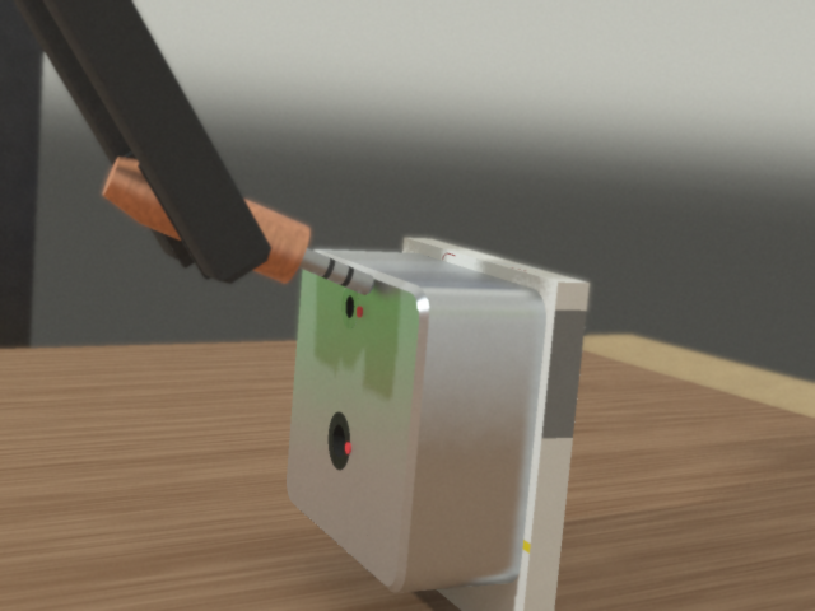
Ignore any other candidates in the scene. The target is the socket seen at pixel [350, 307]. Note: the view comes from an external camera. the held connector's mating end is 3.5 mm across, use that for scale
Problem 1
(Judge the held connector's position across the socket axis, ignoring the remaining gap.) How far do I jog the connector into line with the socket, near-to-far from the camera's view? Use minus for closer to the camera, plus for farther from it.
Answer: +10.4 mm
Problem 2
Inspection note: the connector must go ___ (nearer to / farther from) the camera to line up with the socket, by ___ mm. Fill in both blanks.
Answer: Farther from, 10.4 mm
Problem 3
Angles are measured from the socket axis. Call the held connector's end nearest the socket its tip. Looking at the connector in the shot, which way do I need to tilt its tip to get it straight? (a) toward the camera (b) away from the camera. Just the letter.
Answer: b
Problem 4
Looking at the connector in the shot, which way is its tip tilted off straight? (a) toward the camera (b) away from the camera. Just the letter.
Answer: a
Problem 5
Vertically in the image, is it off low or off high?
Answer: High
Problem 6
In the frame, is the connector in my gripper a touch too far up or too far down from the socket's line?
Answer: up
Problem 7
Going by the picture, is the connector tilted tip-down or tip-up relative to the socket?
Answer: tip-down
